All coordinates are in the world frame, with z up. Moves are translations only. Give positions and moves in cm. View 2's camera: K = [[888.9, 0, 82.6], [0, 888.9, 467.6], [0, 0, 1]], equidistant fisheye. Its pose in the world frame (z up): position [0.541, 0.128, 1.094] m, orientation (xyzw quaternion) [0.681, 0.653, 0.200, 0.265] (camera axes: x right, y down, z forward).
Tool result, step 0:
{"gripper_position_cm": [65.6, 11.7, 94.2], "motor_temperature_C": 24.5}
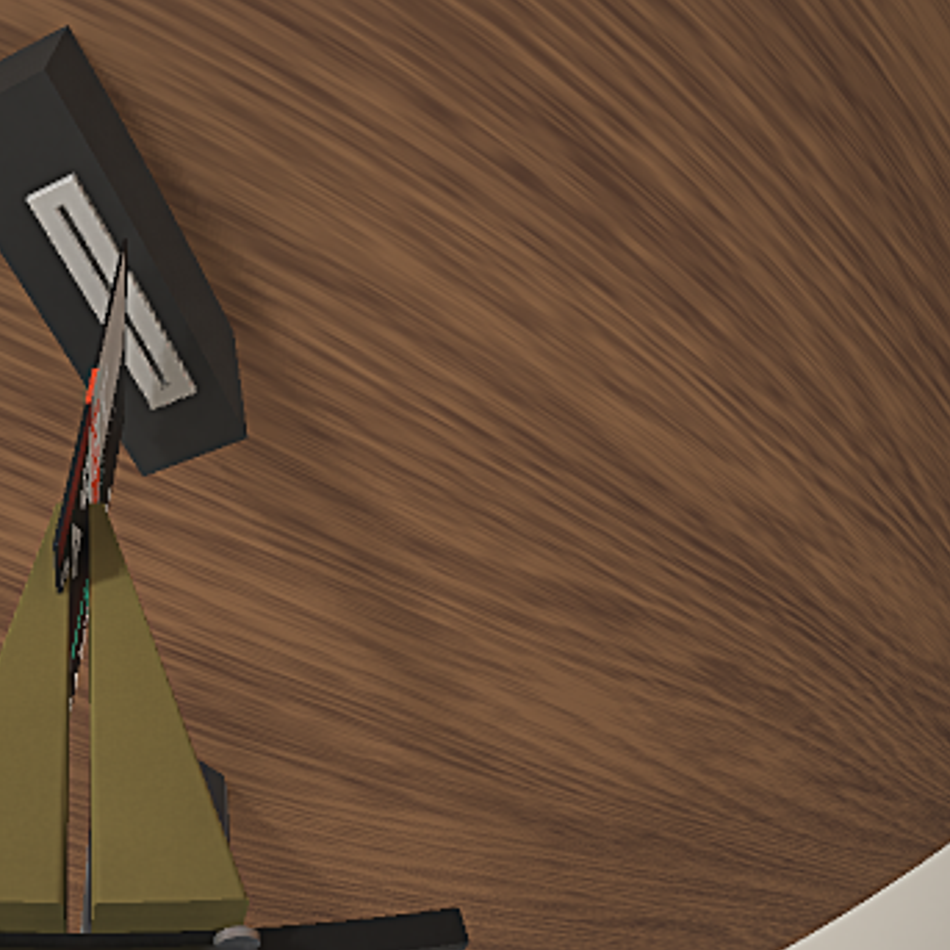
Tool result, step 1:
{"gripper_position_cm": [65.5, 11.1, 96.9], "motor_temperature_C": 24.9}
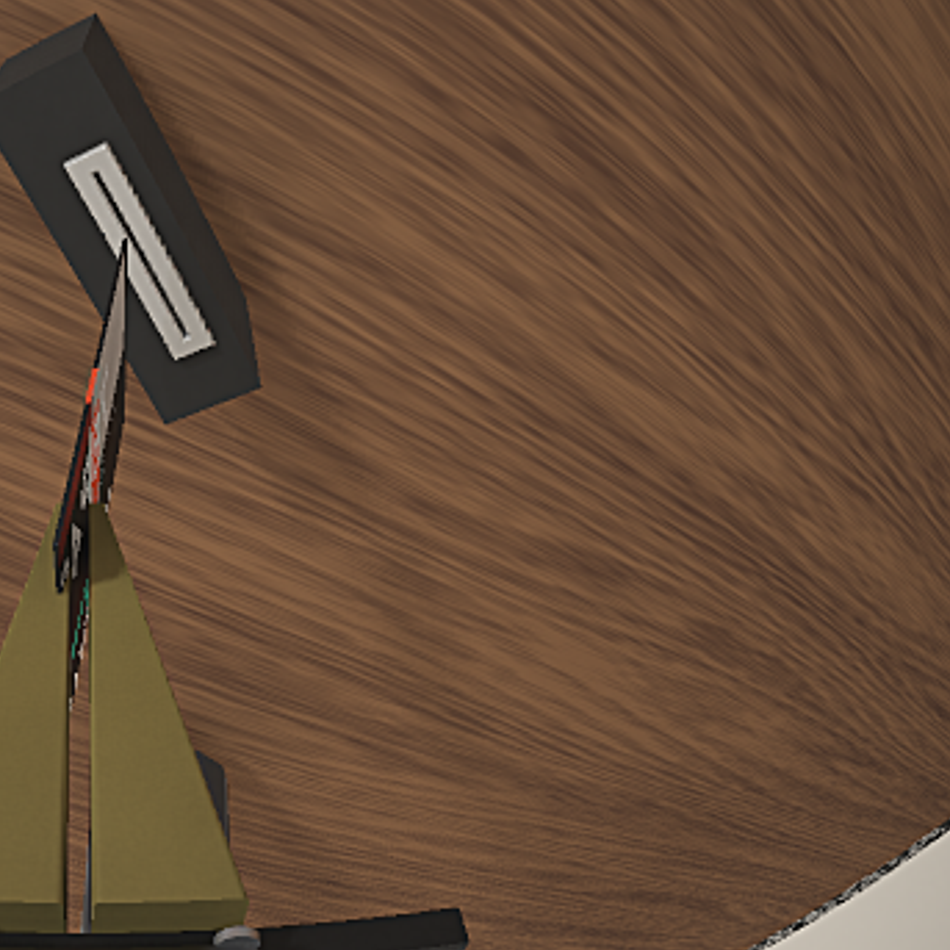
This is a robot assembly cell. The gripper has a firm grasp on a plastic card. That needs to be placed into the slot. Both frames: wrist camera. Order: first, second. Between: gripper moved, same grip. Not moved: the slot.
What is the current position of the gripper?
[65.5, 11.1, 96.9]

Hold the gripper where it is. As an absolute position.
[65.5, 11.1, 96.9]
